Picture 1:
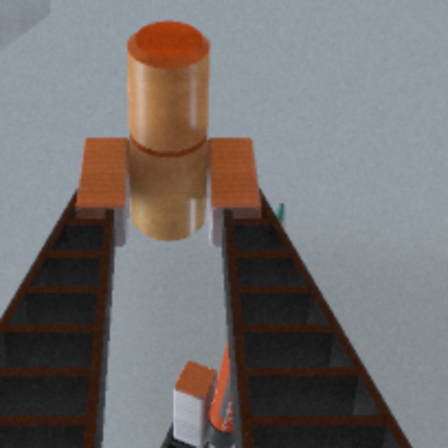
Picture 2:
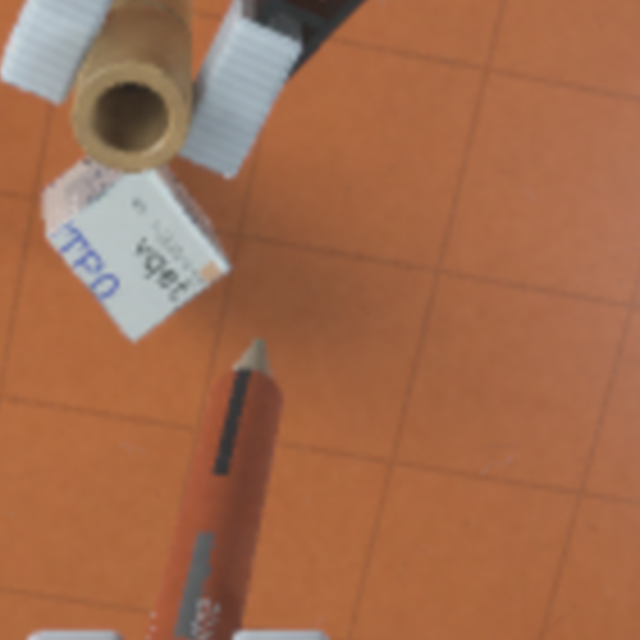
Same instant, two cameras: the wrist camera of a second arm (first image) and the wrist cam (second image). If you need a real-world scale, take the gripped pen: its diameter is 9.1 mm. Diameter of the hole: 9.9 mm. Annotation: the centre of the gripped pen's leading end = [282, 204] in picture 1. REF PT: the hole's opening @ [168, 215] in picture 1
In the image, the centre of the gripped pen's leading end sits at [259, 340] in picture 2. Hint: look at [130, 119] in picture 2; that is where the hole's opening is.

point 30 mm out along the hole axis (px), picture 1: [168, 315]
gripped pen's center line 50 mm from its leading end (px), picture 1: [243, 349]
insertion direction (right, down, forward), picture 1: [0.00, -0.86, -0.51]
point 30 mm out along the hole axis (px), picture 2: [121, 225]
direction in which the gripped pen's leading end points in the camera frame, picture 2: [0.14, -0.47, 0.87]
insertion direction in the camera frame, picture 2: [0.02, -0.52, 0.85]
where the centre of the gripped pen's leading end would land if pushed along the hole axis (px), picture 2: [258, 296]
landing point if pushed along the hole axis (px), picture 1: [285, 164]
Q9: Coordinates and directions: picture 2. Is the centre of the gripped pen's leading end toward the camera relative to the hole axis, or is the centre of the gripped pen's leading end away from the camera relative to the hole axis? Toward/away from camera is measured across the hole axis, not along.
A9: away
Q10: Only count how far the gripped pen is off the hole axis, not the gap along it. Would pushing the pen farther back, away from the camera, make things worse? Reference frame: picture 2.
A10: Yes
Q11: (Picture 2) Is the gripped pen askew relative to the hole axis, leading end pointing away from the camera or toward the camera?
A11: away
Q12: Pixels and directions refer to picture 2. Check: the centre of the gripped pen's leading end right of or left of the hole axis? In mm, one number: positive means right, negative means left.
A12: 17.2
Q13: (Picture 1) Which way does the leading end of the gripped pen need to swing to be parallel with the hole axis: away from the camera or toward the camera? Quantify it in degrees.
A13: toward, 0.8 degrees
